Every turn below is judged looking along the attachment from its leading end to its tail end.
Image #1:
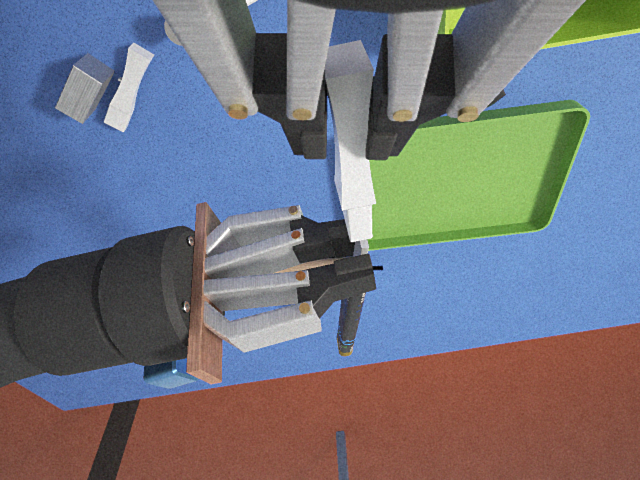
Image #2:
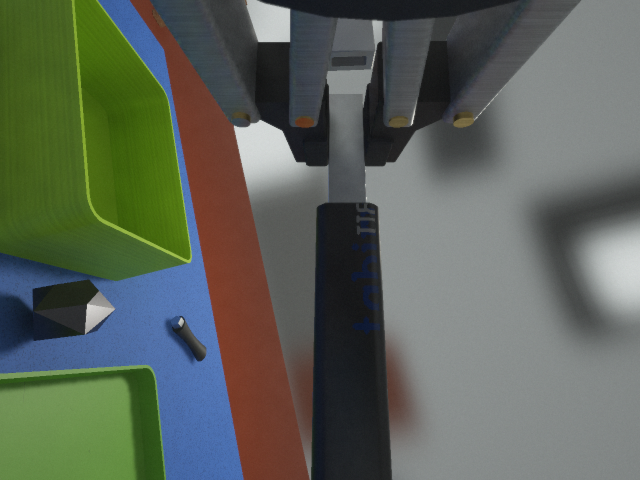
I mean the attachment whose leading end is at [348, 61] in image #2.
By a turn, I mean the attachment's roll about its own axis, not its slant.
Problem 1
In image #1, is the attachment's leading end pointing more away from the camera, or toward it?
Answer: Away
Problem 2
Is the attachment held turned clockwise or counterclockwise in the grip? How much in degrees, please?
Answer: 10° clockwise
